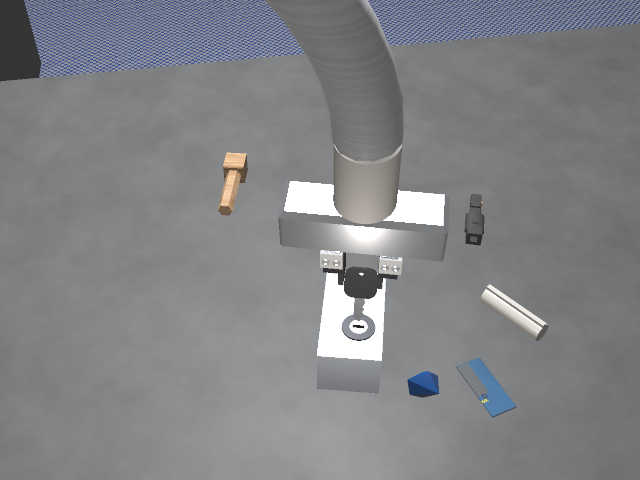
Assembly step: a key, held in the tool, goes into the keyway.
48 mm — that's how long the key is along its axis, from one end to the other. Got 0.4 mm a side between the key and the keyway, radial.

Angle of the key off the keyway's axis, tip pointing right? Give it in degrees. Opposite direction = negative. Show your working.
Tip at (358, 320)
30 mm back along its center line: (360, 287)
If it were straight, that would be at (360, 295)
The difference has a component of 0.2 px right
At about 1.26 px/mm, that's 0.2 / 1.26 = 0.2 mm
Its rear end leans asin(0.2 / 30) = 0° that way
Final answer: 0
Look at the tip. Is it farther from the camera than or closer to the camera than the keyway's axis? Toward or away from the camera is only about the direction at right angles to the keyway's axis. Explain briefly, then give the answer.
Tip at (358, 320), keyway at (358, 326)
Gap along the axis ≈ 3.1 mm
Pushed straight in, it lands at (358, 322)
Its miss has a component of 3.9 px farther from the camera
Scale that way ≈ 0.94 px/mm
Offset = 3.9 / 0.94 = 4.1 mm
Final answer: Farther
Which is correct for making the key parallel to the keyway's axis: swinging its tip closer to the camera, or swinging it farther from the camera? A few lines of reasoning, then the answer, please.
If it were straight, the key would be seen about 40° from end-on
It's seen about 59° from end-on
Its rear end leans 59 - 40 = 19° farther from the camera, so its tip points closer to the camera
Final answer: Farther
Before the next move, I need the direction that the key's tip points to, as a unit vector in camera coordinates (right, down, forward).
[-0.03, 0.90, 0.44]
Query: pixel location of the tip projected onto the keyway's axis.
(358, 324)
